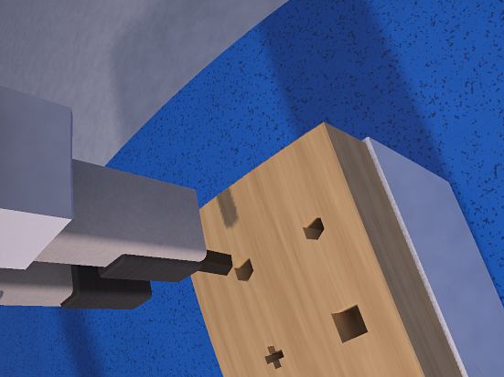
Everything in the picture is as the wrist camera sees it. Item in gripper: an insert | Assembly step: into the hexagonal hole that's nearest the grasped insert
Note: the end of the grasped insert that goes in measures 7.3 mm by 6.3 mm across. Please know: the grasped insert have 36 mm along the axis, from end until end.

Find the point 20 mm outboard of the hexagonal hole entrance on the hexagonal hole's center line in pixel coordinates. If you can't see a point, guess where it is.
[197, 269]
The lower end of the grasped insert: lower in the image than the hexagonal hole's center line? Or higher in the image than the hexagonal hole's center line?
Higher
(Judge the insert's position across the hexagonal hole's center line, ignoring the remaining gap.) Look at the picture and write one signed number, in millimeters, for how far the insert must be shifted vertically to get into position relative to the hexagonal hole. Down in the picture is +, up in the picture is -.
+1.4 mm
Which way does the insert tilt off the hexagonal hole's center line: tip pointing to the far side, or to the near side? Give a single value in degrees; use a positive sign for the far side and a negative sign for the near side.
-4
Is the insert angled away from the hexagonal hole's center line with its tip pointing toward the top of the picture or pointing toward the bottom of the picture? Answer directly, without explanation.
Down
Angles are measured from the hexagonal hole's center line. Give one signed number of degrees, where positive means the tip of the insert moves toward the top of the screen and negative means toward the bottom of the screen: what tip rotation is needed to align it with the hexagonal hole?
7
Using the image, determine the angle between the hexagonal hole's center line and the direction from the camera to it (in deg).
42
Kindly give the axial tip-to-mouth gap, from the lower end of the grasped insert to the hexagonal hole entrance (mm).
9.2
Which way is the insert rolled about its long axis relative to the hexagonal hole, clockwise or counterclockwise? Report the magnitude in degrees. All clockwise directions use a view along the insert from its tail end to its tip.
3 degrees clockwise
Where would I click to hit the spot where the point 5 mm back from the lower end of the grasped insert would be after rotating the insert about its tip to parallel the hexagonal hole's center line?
[213, 264]
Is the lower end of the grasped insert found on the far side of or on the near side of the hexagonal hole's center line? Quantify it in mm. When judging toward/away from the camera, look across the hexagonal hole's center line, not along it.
0.6 mm to the near side
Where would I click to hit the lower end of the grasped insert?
[225, 264]
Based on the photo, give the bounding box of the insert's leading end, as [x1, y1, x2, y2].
[217, 253, 232, 275]
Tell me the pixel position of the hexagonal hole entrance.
[243, 269]
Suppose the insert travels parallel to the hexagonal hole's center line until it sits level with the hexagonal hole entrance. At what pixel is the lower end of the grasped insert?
[245, 264]
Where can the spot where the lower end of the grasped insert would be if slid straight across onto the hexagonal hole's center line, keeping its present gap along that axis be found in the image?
[223, 269]
